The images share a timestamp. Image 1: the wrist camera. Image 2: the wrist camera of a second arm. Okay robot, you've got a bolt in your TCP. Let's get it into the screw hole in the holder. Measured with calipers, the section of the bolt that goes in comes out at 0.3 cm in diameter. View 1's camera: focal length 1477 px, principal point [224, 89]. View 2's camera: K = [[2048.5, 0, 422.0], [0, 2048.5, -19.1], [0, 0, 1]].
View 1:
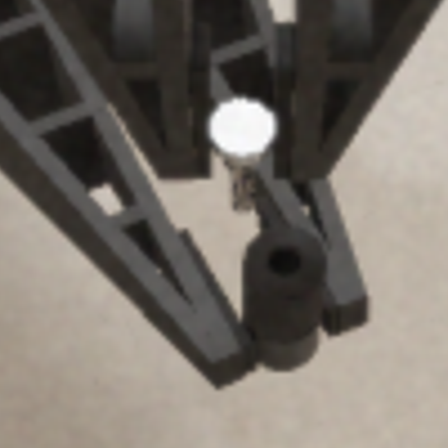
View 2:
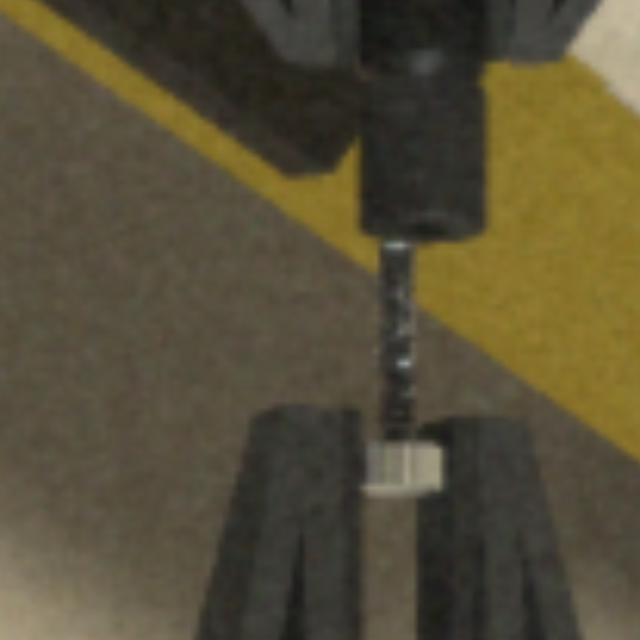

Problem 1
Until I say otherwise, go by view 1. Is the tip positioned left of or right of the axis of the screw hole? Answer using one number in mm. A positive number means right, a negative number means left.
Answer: -5.4

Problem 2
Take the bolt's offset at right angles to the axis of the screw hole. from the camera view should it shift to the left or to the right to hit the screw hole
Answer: to the right

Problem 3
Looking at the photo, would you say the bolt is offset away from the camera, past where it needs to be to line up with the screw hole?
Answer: Yes

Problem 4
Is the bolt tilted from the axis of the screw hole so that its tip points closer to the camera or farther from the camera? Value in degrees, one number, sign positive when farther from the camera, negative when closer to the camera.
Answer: 0

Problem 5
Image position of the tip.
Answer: [242, 204]

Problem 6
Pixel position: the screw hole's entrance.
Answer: [285, 260]

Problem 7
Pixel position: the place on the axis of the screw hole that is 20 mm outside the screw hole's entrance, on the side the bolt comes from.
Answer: [289, 179]

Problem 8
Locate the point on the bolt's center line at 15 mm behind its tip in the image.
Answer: [242, 140]

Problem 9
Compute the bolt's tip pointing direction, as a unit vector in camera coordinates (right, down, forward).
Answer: [0.01, 0.55, 0.83]

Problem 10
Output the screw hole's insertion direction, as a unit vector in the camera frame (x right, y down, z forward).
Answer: [0.01, 0.55, 0.83]

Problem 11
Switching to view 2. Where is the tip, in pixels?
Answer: [396, 245]

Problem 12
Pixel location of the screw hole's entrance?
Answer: [422, 231]

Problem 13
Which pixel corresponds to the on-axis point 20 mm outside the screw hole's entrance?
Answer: [422, 488]

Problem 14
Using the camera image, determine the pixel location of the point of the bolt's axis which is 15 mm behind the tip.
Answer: [395, 447]

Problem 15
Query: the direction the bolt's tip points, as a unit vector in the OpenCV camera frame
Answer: [0.00, -0.94, 0.33]

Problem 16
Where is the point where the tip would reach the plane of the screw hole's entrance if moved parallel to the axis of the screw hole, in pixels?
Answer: [396, 208]

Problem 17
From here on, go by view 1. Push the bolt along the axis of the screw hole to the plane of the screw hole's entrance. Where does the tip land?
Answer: [242, 215]

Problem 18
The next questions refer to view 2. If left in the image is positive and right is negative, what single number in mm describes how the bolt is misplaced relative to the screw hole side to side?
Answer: +2.0 mm
